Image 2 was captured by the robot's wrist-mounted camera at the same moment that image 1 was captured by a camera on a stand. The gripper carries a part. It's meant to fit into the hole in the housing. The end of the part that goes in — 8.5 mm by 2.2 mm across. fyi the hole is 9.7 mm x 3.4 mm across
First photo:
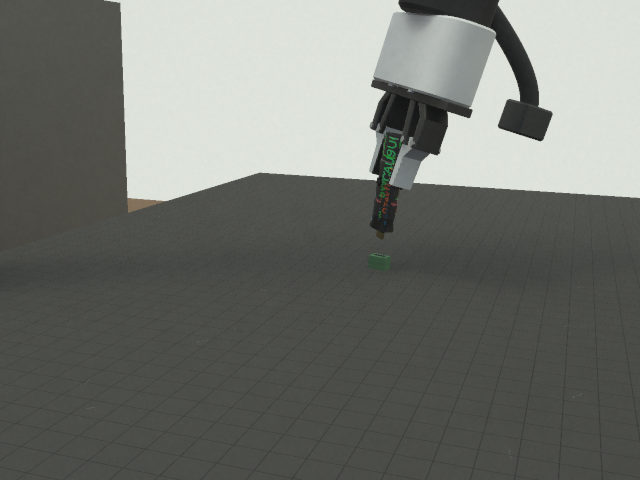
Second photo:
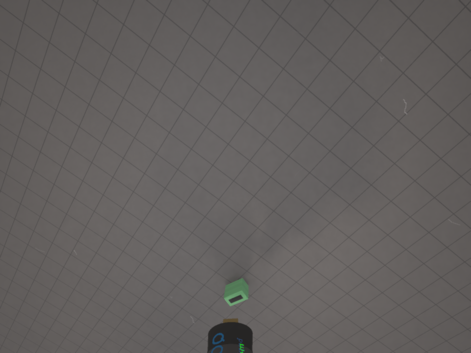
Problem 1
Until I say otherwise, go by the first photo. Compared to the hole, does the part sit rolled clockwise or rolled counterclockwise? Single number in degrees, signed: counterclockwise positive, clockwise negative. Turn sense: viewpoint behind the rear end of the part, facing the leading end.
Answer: -29

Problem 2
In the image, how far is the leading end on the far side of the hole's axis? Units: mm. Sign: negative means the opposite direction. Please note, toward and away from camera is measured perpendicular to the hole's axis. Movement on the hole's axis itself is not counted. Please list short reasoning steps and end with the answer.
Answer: The first photo: leading end at (379, 237), hole at (379, 255)
The second photo: leading end at (230, 320), hole at (235, 299)
Let g be the gap along the axis, d the offset away from the first photo's camera, and s the offset to the right in the first photo
s ≈ -0.5 mm
In the first photo it looks 13.1 mm out along the axis: 0.97 g + 0.24 d = 13.1
In the second photo it looks -1.8 mm across the axis (right is positive): -0.94 d + 0.33 s = -1.8
Solving: g = 13.1 mm, d = 1.7 mm
=> +1.7

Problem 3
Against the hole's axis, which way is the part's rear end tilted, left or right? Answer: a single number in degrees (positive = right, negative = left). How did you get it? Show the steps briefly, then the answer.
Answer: Leading end at (379, 237)
50 mm back along its center line: (390, 171)
If it were straight, that would be at (382, 170)
The difference has a component of 8.8 px right
At about 1.39 px/mm, that's 8.8 / 1.39 = 6.3 mm
Its rear end leans asin(6.3 / 50) = 7° that way, so its leading end points left
=> +7

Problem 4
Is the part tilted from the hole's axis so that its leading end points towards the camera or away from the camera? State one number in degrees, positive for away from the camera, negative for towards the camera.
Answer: +3
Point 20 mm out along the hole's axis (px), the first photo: (380, 229)
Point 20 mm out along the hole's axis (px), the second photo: (232, 334)
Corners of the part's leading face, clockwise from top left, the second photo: (223, 318), (237, 318), (237, 321), (223, 322)
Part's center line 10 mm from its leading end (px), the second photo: (230, 339)
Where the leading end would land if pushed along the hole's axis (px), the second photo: (233, 298)
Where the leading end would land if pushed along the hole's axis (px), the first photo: (378, 254)
